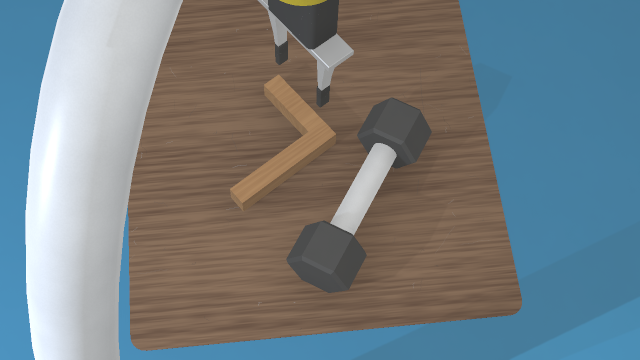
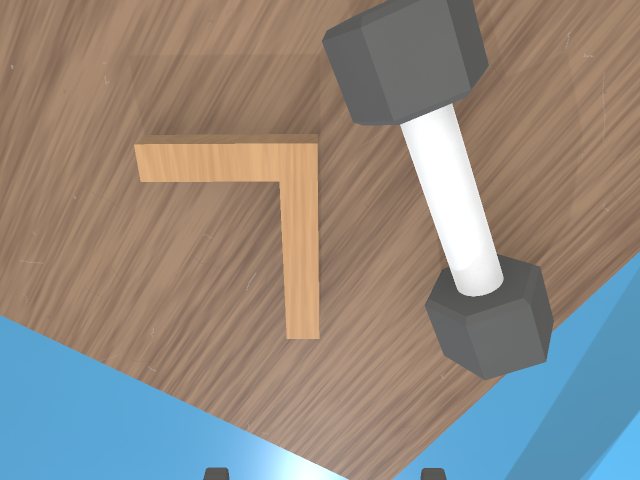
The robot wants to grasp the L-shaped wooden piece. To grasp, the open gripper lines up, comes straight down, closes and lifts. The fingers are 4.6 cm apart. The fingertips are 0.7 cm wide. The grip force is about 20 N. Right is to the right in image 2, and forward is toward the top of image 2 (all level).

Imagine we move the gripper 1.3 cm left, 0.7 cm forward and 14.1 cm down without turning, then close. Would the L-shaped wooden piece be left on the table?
Yes.
